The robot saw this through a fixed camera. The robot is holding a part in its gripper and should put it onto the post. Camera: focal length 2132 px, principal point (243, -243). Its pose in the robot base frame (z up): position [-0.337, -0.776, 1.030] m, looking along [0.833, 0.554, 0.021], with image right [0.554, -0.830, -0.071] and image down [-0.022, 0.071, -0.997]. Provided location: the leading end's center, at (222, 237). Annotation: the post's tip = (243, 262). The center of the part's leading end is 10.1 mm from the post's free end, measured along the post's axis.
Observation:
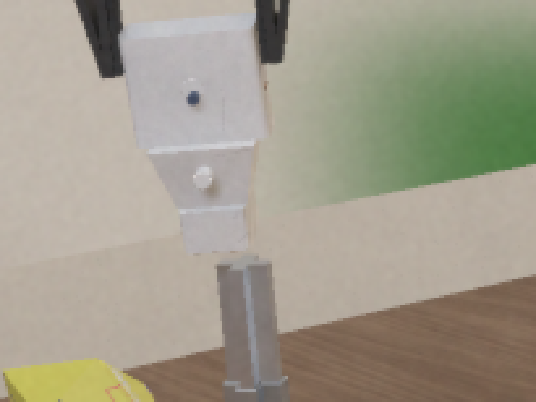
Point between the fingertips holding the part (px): (193, 65)
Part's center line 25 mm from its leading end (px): (210, 162)
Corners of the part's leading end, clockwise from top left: (195, 224), (260, 219), (251, 250), (184, 255)
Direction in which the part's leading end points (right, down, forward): [0.15, 0.96, 0.23]
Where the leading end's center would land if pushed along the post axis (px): (226, 269)
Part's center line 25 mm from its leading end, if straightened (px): (214, 157)

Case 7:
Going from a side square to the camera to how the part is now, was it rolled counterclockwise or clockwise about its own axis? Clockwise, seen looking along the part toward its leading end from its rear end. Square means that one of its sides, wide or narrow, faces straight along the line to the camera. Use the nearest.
Clockwise

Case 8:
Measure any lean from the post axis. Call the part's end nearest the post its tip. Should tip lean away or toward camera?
toward

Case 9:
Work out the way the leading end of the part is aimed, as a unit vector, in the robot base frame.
[0.25, 0.07, -0.97]

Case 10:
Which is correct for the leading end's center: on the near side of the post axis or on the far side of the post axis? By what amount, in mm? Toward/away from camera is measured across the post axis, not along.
Hard to tell from this view: somewhere between 15 mm to the near side and 3 mm to the near side. I'd look again from closer, or from another side.

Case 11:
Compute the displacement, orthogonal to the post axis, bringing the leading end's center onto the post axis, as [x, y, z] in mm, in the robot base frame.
[7.7, -1.2, 0.6]

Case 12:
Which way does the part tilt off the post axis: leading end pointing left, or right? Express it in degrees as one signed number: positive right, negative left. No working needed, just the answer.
3

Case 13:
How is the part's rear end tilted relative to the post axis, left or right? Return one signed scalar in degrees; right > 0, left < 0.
-3
